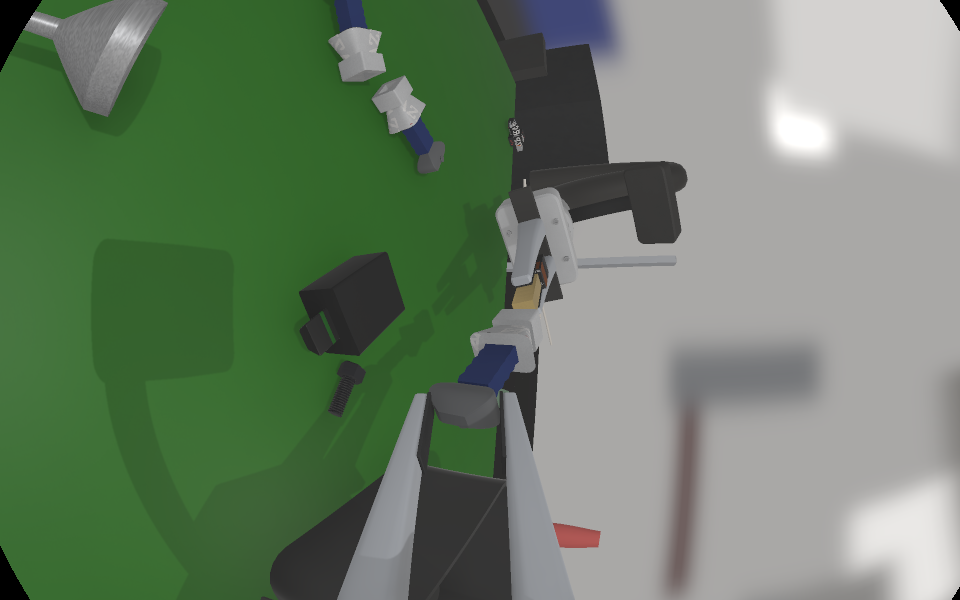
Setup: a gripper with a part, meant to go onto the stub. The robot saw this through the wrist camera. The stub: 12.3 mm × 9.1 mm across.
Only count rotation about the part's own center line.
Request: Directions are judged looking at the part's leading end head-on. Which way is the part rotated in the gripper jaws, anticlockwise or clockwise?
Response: Clockwise

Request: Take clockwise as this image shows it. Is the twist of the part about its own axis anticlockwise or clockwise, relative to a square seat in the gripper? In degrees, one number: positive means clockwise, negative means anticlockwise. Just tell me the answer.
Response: -12

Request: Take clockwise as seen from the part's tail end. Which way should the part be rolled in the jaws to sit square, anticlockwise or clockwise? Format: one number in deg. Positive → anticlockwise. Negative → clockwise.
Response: -12

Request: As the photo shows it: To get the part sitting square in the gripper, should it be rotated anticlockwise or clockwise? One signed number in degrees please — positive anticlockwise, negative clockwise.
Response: -12
